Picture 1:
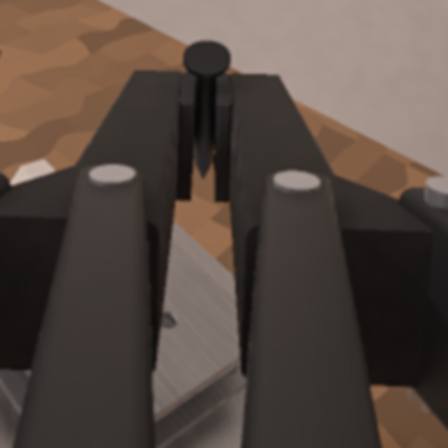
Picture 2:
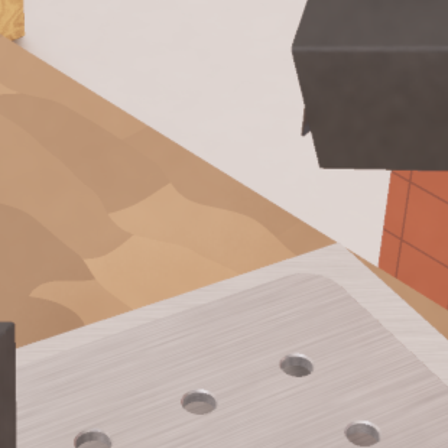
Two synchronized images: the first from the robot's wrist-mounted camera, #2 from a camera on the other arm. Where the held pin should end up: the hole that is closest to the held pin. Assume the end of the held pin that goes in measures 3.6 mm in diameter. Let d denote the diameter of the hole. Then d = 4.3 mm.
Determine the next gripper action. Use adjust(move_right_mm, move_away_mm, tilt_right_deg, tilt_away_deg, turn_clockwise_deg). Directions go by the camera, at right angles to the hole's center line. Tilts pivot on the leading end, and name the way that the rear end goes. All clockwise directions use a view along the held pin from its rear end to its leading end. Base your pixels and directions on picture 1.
adjust(0.5, -2.0, 8, 20, 0)
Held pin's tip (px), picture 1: (203, 178)
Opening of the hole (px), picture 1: (166, 319)
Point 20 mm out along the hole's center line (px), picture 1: (186, 247)
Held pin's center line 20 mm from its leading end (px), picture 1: (205, 110)
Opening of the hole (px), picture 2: (297, 365)
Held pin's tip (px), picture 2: (302, 134)
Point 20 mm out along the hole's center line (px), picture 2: (309, 244)
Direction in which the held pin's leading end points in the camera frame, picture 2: [-0.36, 0.60, 0.72]
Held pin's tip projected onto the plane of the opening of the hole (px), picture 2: (281, 363)
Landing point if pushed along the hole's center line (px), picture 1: (166, 312)
